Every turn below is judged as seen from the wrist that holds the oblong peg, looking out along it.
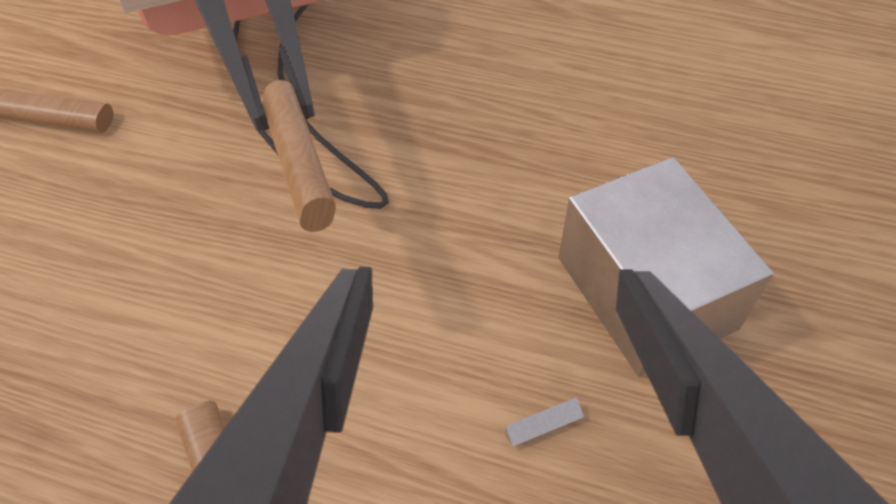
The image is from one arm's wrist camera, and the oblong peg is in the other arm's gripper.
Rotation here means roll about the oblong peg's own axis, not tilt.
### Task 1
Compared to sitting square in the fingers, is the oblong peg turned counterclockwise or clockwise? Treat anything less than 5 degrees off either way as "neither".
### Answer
counterclockwise
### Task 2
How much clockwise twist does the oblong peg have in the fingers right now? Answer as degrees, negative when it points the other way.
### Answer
-19.9
